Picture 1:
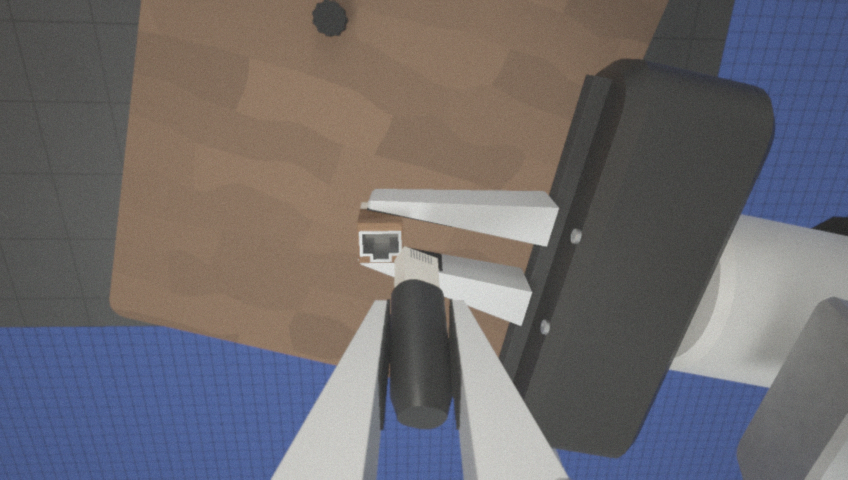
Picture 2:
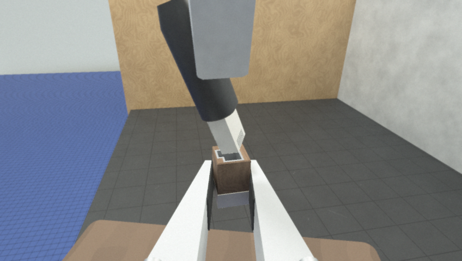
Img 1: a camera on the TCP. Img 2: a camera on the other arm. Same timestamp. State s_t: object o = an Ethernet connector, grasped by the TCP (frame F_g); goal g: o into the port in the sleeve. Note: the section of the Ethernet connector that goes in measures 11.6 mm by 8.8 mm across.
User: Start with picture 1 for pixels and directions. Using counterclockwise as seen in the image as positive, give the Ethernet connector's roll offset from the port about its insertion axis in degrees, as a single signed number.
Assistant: -27
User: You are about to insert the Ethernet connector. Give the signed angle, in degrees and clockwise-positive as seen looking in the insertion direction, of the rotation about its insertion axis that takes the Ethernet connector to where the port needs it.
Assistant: -27°
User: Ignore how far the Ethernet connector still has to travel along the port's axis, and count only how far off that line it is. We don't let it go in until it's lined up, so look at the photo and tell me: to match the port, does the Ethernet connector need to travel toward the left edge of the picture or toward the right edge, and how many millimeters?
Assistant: Toward the left edge, 11 mm
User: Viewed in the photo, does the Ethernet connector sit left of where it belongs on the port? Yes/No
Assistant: No
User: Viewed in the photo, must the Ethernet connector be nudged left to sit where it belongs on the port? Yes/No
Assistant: Yes
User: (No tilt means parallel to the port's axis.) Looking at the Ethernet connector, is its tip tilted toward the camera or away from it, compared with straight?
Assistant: toward
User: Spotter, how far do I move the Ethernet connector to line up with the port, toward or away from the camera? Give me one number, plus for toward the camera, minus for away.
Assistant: +1 mm
